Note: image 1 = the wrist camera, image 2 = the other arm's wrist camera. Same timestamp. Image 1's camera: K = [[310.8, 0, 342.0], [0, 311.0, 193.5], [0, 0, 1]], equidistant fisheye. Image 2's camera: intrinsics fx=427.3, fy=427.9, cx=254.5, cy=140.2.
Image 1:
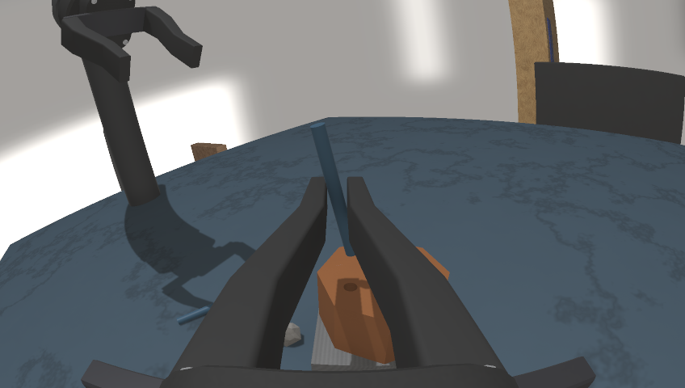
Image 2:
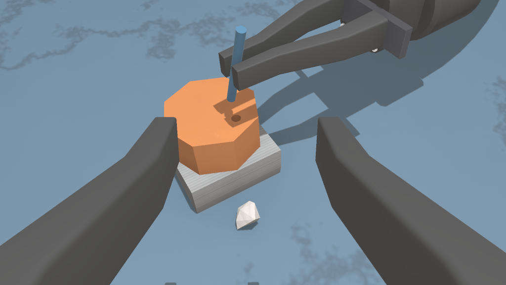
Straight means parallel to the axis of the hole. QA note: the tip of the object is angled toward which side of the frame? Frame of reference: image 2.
Left

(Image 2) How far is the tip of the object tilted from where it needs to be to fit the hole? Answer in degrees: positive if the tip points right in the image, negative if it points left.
-10°

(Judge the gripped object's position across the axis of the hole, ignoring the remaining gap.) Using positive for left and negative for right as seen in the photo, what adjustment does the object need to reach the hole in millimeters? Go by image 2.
-1.7 mm

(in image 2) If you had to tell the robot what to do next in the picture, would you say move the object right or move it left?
I'd say move it right.

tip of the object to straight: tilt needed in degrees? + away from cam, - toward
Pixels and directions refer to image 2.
-10°

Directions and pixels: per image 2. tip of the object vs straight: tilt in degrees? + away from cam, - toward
+10°
